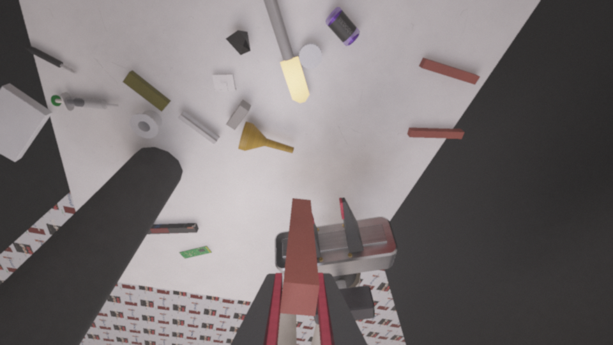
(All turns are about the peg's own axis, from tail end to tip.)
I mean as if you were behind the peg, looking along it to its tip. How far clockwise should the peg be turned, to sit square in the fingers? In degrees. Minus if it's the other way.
-6

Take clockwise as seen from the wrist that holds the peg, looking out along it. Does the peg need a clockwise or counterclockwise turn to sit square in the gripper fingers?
counterclockwise
